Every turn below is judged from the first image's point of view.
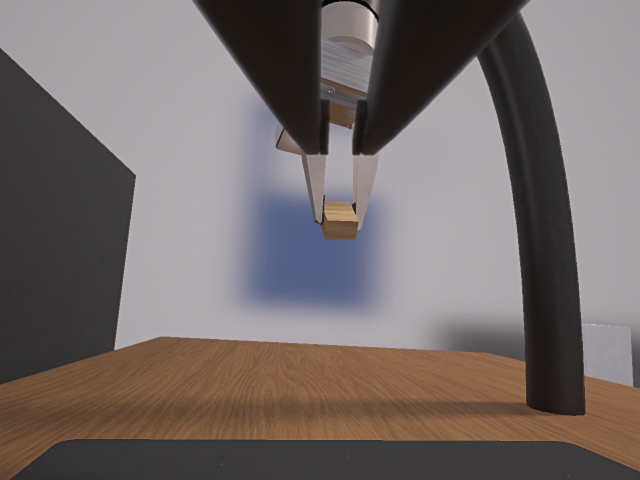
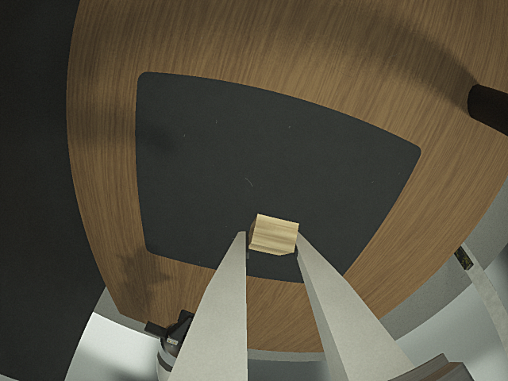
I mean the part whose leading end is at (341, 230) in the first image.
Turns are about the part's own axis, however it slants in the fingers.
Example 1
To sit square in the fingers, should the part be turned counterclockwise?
No
